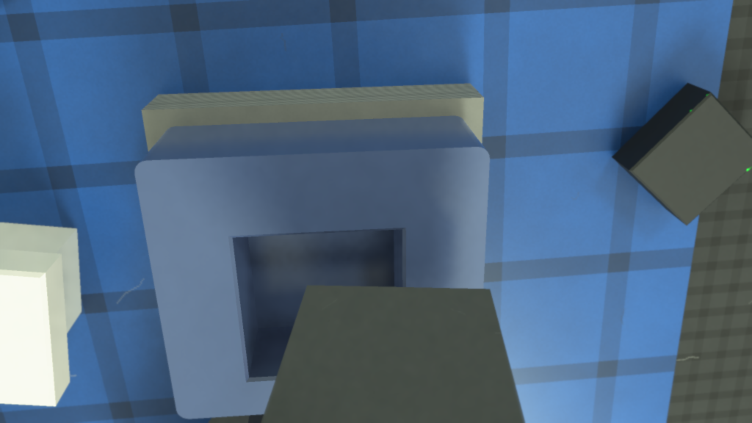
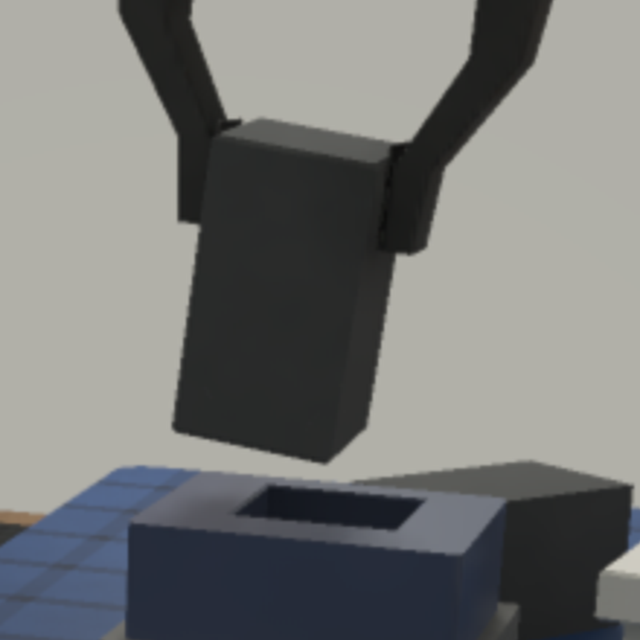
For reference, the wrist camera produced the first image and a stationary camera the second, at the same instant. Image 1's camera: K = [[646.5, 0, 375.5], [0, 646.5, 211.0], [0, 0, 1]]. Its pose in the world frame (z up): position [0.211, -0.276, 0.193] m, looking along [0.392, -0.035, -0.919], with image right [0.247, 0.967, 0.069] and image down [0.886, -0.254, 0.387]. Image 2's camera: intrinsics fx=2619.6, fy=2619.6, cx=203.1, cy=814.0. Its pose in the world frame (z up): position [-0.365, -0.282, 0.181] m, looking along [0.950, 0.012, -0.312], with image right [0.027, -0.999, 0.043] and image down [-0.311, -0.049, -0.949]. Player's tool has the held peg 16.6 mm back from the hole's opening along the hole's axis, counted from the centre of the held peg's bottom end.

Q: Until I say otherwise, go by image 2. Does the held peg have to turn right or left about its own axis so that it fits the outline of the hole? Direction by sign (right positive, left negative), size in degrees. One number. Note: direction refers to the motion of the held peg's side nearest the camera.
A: 1

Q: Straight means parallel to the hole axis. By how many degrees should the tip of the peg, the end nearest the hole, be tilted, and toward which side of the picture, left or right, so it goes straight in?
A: 6° to the right

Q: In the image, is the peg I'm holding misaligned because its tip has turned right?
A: No

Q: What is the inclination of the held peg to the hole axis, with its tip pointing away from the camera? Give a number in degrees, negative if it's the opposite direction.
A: 5

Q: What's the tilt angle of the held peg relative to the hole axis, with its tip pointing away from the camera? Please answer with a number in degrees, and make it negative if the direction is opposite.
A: 5

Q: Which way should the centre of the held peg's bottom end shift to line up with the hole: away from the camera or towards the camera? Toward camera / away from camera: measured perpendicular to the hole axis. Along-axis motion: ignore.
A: Towards

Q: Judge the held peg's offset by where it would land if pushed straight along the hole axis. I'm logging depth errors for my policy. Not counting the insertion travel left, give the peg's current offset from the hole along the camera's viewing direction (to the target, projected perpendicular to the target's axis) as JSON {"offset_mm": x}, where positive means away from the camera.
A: {"offset_mm": 10}

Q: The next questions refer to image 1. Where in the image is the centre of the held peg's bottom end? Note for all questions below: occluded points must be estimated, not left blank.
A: (397, 362)

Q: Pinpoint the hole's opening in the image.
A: (322, 308)

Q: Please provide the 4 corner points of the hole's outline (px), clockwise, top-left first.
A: (231, 238), (402, 230), (403, 370), (248, 379)

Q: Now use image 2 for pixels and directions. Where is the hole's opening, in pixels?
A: (328, 506)

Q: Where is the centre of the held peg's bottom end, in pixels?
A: (270, 432)

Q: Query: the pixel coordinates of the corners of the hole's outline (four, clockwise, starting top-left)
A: (229, 514), (268, 484), (423, 499), (394, 530)

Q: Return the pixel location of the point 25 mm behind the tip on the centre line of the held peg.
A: (285, 336)

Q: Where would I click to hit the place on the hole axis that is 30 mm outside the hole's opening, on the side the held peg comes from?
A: (335, 389)

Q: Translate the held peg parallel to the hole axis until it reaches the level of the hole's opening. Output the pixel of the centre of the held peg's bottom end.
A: (267, 496)

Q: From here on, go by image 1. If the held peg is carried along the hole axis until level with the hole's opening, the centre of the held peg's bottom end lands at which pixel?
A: (390, 324)

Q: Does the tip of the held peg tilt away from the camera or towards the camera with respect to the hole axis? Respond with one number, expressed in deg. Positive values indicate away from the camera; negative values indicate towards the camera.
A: 4
